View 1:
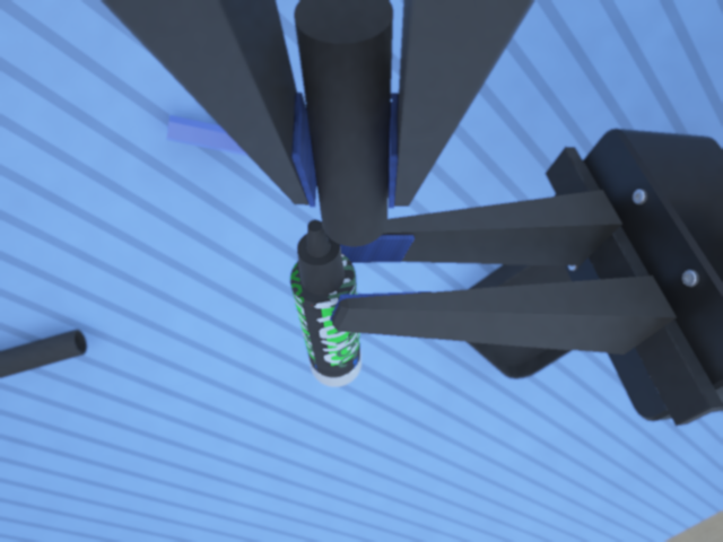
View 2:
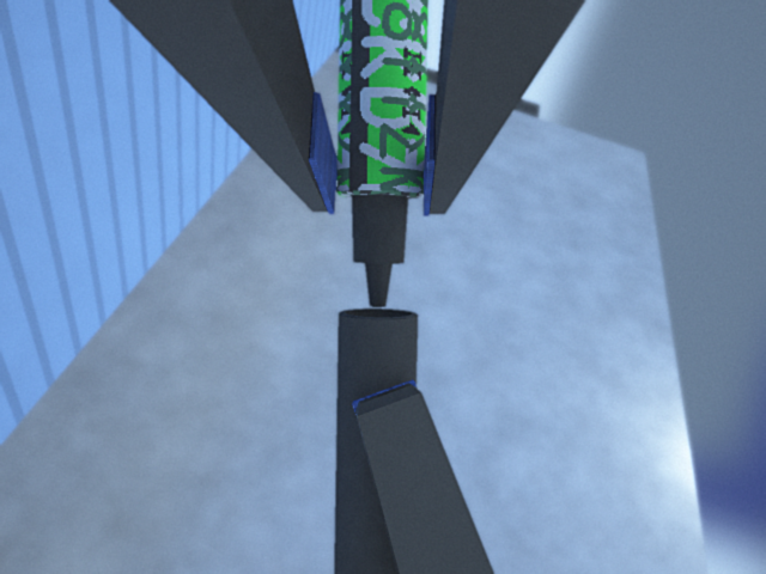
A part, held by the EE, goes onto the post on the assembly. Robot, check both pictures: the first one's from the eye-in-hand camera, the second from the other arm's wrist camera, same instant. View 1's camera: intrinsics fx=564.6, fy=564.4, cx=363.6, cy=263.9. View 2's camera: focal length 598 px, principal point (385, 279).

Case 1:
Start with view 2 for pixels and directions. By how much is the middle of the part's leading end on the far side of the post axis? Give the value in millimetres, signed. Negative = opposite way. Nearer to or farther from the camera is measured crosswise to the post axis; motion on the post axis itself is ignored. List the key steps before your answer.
View 2: leading end at (378, 312), post at (377, 306)
View 1: leading end at (354, 220), post at (315, 225)
Let g be the gap along the axis, d the offset away from view 2's camera, and s the offset to the right in view 2
s ≈ 0.2 mm
In view 2 it looks 1.3 mm out along the axis: 0.99 g - 0.12 d = 1.3
In view 1 it looks 10.1 mm across the axis (right is positive): -1.0 d - 0.01 s = 10.1
Solving: g = 0.1 mm, d = -10.1 mm
Answer: -10.1
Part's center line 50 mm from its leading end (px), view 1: (345, 50)
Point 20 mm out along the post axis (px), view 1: (306, 171)
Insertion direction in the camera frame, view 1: [0.02, 0.54, 0.84]
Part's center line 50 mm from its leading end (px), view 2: (373, 544)
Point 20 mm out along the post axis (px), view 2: (375, 393)
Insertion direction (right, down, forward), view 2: [0.02, -1.00, -0.07]
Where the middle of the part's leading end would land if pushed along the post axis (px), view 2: (378, 312)
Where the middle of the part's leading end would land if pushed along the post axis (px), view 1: (354, 220)

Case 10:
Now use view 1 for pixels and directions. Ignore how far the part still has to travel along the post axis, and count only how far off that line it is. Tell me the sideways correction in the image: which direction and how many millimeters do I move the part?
Left, 10.1 mm
